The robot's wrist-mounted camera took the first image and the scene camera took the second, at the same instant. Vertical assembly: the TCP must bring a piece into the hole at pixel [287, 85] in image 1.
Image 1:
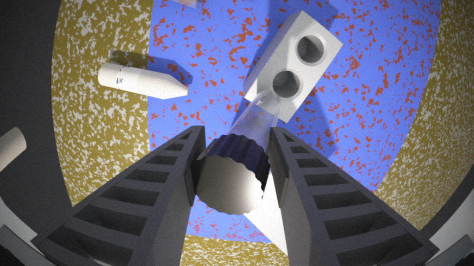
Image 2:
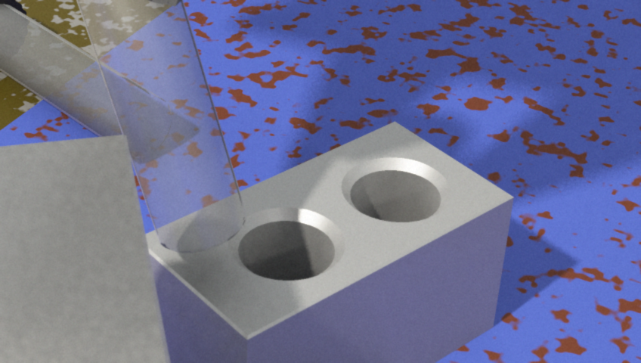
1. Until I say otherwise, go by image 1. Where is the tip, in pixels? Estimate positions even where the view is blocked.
[268, 102]

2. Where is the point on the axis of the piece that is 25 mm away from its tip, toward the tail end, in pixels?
[261, 115]

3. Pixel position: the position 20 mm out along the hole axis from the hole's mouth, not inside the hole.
[294, 93]

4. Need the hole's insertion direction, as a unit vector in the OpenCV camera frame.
[0.01, -0.46, 0.89]

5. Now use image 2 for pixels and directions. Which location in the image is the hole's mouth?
[286, 242]

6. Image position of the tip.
[203, 229]

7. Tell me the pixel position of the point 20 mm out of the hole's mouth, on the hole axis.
[289, 161]

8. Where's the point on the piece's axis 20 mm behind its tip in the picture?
[175, 140]

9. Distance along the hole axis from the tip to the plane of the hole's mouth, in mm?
7 mm

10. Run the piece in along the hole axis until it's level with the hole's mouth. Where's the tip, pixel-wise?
[204, 258]

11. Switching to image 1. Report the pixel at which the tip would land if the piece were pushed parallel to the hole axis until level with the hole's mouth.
[266, 99]

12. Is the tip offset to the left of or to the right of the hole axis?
Left

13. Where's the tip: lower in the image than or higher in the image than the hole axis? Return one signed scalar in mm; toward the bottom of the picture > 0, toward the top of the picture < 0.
+11

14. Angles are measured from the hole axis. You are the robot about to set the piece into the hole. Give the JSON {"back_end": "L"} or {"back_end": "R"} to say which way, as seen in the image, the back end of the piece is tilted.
{"back_end": "L"}

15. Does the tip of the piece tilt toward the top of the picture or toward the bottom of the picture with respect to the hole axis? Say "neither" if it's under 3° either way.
neither
